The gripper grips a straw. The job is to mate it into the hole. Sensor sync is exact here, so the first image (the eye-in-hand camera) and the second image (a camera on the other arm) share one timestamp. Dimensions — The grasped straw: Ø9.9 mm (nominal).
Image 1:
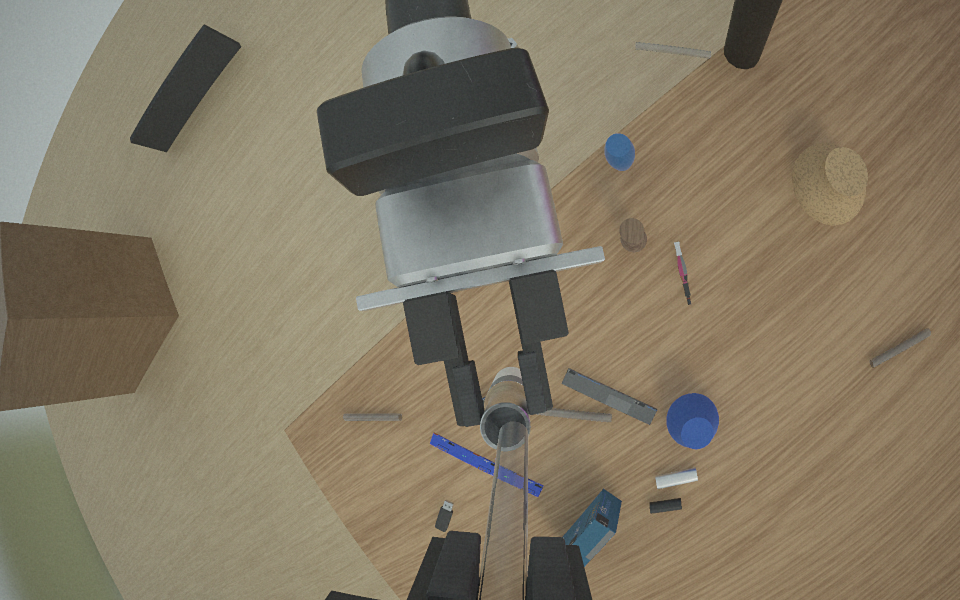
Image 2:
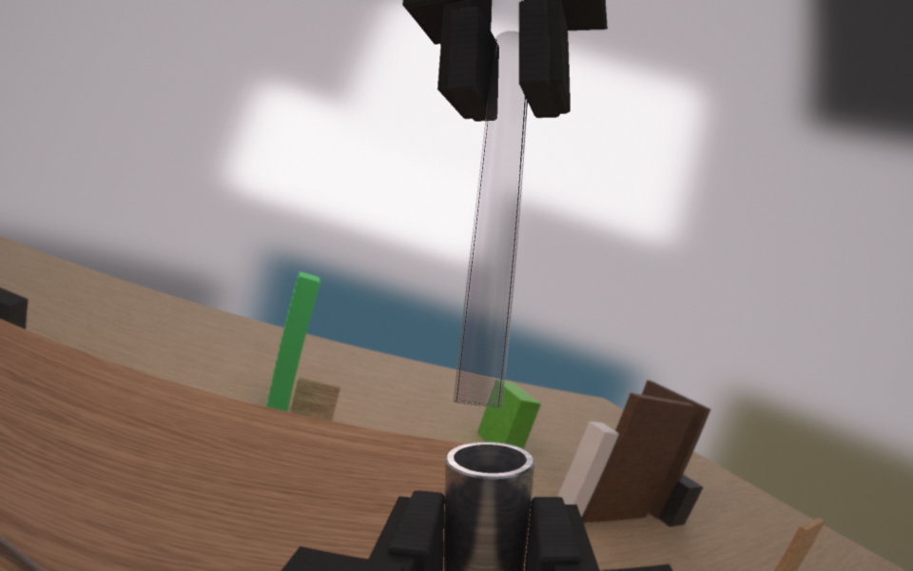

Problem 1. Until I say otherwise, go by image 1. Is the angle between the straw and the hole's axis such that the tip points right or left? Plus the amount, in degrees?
Right, 1 deg
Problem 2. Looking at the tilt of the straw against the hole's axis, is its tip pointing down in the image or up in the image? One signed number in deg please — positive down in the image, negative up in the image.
-14
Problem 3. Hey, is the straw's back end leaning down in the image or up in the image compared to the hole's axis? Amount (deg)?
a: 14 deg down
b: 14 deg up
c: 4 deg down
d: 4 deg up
a
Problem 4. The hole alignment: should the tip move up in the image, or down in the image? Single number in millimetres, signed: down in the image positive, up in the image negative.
0
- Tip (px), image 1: (513, 434)
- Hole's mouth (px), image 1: (505, 427)
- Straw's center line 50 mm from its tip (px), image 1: (507, 524)
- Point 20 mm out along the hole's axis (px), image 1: (503, 440)
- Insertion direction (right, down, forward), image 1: [0.06, 0.06, 1.00]
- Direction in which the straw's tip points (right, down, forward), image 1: [0.07, -0.18, 0.98]
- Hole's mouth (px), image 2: (490, 457)
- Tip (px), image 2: (477, 403)
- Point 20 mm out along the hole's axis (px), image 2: (494, 364)
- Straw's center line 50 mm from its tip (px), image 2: (500, 175)
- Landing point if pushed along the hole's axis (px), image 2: (475, 455)
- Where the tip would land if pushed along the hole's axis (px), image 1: (513, 427)
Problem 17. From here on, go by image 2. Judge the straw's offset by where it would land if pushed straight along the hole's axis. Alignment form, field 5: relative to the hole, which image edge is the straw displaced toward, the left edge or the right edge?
Left edge
